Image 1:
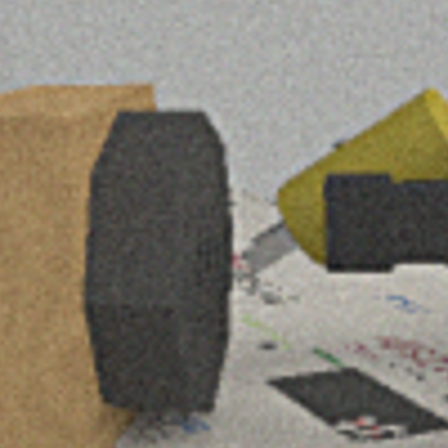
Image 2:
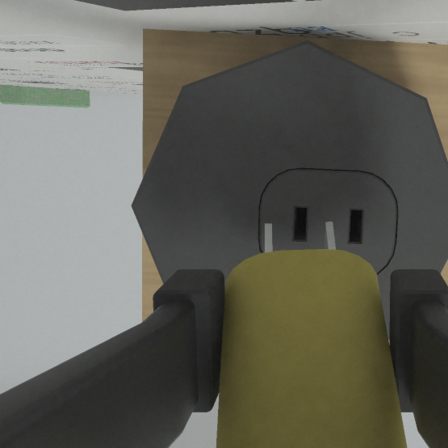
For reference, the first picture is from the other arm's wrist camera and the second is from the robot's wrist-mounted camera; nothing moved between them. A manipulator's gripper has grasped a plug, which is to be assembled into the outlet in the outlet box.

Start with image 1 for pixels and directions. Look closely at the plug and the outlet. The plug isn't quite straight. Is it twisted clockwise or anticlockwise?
anticlockwise
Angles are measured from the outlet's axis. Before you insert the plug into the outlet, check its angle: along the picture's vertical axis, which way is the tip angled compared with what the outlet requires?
Down
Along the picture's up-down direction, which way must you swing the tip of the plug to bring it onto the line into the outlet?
Upward
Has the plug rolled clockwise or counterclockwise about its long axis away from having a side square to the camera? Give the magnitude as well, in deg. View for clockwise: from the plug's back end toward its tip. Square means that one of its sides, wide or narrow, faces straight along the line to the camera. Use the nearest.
Can't tell exactly from this view: probably between 1° counterclockwise and 37° counterclockwise. I'd look again from closer, or from another side.
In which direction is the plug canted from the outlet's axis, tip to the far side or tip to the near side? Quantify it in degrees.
14° to the far side
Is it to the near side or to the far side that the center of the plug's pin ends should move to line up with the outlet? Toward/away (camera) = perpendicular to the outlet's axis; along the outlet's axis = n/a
near side
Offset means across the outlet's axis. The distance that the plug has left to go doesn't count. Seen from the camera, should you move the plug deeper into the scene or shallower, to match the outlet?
Shallower
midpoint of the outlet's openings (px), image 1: (204, 262)
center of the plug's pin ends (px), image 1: (252, 257)
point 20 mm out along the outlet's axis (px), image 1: (287, 263)
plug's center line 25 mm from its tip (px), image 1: (337, 203)
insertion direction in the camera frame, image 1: [-0.98, -0.02, 0.20]
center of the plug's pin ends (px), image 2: (298, 232)
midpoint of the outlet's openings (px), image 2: (328, 225)
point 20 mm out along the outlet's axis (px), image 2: (329, 241)
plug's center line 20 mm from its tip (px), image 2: (303, 304)
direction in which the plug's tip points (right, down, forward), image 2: [-0.09, -0.67, 0.74]
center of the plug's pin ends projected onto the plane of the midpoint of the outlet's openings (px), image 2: (300, 224)
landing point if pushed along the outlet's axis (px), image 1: (209, 256)
